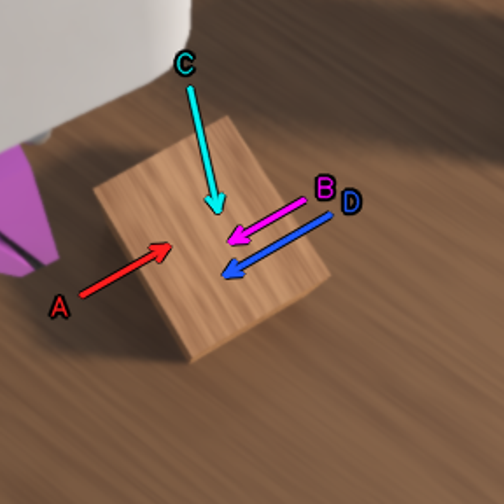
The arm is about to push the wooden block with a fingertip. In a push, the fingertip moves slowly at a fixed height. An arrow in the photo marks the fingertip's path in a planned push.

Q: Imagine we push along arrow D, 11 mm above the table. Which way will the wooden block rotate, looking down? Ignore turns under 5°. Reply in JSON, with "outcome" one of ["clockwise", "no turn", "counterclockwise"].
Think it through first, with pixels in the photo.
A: The push goes from (329, 215) to (226, 274).
In the photo, it goes mostly left.
The center of mass is at (207, 246). Projected to the push's height, it's at (206, 251).
The push's line passes below the center of mass.
Pushing left, below the center of mass, turns it clockwise.
Answer: {"outcome": "clockwise"}
